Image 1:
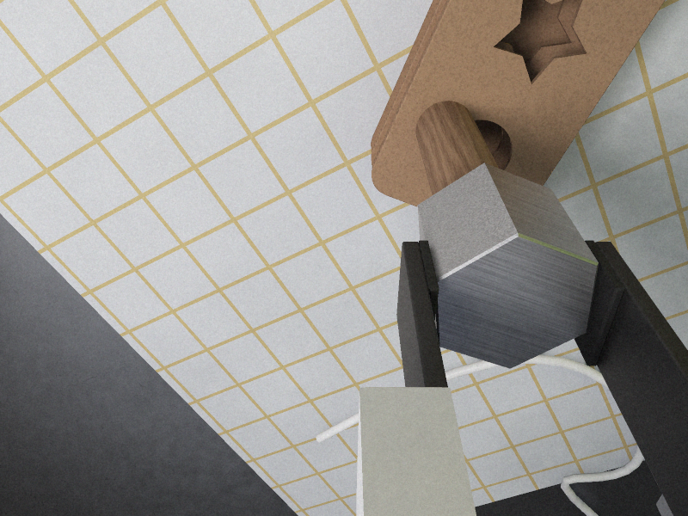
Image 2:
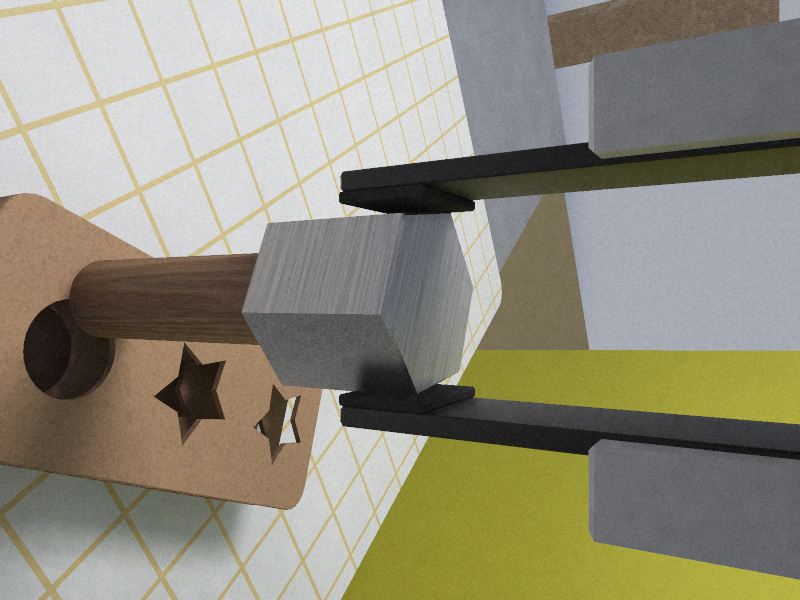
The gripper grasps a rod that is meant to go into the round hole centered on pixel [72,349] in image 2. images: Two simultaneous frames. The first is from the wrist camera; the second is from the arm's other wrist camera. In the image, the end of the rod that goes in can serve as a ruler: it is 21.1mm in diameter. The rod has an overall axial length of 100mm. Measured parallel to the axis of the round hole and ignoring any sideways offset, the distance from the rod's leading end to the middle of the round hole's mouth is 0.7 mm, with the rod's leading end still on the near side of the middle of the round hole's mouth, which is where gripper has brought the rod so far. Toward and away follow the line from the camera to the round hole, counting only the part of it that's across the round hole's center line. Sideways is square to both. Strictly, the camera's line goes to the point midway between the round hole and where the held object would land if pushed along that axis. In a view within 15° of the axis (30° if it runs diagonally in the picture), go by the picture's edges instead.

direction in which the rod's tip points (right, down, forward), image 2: [-0.87, 0.00, 0.50]
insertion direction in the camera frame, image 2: [-0.89, 0.04, 0.46]
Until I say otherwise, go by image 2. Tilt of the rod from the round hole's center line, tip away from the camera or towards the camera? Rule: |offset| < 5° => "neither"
neither
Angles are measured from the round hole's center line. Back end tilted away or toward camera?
toward
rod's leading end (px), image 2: [105, 299]
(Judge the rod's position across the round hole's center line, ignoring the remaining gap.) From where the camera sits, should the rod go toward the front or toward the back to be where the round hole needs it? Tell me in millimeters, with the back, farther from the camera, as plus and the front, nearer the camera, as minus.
-9.6 mm
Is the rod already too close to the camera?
No
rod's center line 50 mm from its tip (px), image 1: [470, 196]
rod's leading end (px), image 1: [444, 129]
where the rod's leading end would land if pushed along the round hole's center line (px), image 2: [103, 299]
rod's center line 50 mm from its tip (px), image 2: [243, 299]
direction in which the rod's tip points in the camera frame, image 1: [0.00, -0.58, 0.82]
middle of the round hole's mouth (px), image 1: [476, 153]
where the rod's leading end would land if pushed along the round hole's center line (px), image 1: [444, 128]
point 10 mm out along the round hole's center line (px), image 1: [481, 164]
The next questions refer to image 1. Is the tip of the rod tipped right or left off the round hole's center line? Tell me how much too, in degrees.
left, 1°
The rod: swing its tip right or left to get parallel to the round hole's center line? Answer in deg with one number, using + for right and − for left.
1
